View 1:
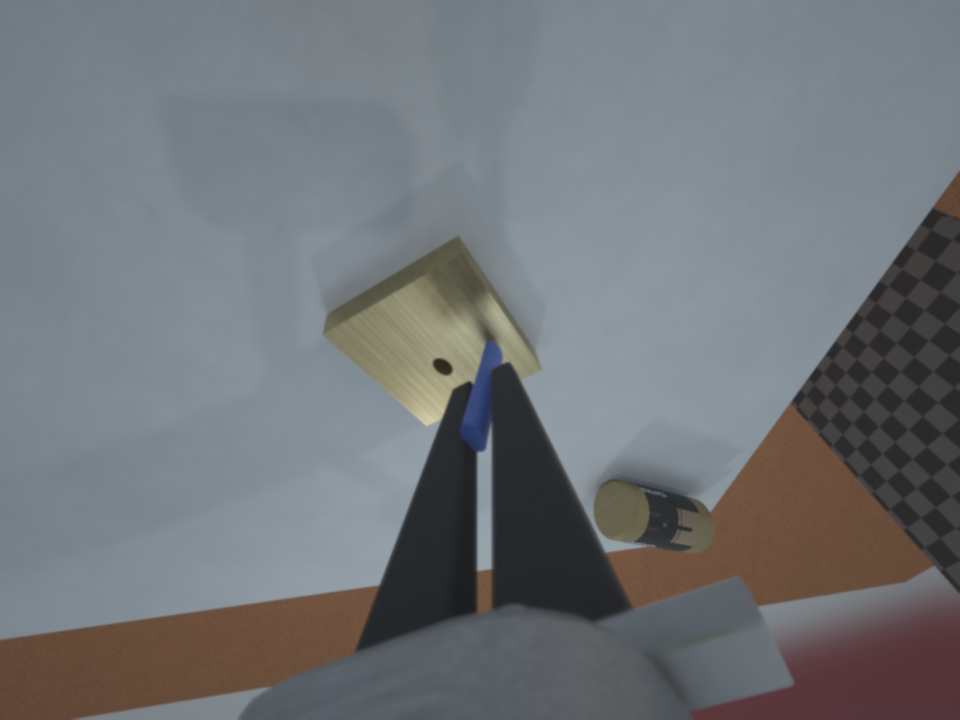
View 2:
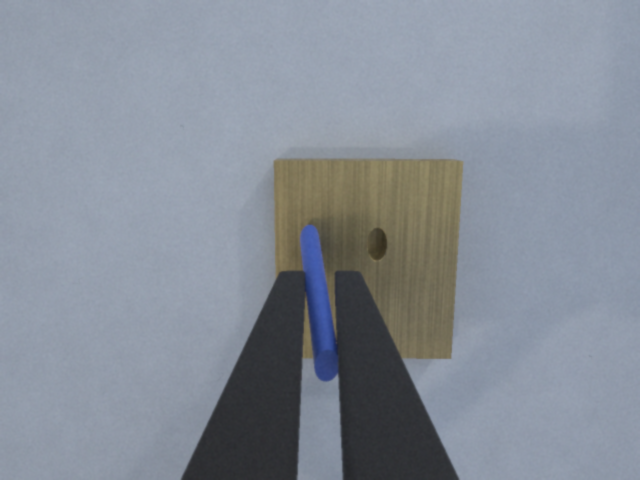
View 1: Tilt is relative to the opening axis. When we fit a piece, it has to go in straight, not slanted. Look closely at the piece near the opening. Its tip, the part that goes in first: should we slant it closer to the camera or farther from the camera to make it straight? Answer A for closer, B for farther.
A
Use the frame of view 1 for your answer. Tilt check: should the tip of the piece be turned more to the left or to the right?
left
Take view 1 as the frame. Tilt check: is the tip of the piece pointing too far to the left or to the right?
right
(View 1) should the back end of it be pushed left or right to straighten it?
right
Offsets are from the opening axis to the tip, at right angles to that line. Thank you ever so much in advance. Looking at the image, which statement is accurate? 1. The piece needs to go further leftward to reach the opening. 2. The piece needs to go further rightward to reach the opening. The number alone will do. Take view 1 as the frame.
1
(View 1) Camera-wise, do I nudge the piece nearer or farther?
farther
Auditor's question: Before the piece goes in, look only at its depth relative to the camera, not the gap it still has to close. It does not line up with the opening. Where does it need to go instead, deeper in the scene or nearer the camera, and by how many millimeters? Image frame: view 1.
Deeper in the scene, 6.6 mm
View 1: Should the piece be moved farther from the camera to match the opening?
Yes
